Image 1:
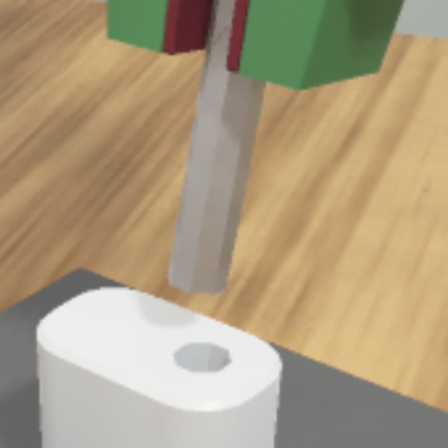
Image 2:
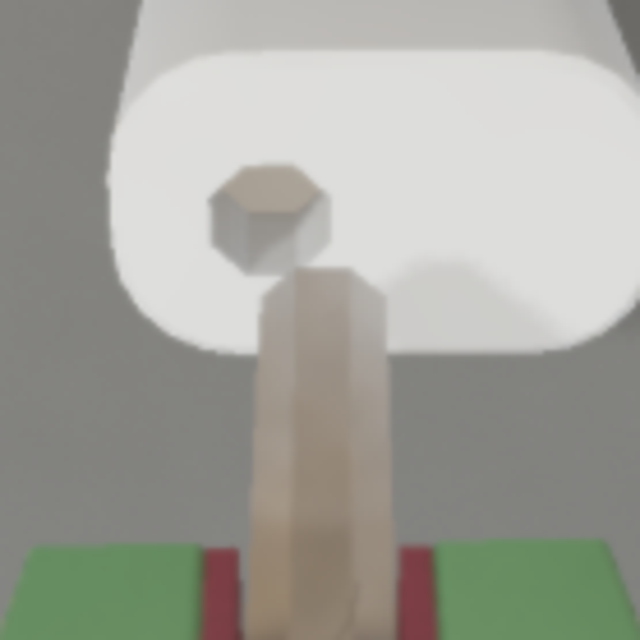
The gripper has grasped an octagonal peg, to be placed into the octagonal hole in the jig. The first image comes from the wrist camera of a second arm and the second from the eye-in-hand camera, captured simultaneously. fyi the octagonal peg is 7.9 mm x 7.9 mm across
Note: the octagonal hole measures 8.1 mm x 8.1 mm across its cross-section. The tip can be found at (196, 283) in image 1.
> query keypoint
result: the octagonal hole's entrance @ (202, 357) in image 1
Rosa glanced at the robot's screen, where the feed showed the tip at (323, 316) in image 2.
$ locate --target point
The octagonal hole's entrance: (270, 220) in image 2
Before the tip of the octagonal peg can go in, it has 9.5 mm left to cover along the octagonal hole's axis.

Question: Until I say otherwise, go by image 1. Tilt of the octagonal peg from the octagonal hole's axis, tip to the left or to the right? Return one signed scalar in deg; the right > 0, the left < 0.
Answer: -7
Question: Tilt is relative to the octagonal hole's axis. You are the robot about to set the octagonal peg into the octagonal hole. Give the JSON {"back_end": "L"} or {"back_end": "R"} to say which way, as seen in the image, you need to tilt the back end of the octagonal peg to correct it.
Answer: {"back_end": "L"}
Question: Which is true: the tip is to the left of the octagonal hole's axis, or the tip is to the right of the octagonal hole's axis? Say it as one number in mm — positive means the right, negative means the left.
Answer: -1
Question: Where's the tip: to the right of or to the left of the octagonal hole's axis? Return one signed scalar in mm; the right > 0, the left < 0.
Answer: -1
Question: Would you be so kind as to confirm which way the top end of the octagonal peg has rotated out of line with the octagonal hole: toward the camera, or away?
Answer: Away
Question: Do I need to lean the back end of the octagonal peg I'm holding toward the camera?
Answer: Yes.
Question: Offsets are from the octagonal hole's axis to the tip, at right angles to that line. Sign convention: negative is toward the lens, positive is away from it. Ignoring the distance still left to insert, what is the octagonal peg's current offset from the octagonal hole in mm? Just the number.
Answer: 4
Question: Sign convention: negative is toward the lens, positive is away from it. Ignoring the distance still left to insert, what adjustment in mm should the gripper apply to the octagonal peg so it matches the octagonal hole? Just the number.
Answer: -4
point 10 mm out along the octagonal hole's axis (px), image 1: (205, 294)
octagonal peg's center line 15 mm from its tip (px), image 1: (216, 175)
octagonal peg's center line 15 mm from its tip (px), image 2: (322, 475)
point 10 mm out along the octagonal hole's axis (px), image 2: (268, 284)
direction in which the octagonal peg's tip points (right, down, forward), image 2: [0.01, -0.75, 0.66]
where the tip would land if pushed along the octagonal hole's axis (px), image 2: (321, 254)
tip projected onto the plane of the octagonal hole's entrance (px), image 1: (194, 342)
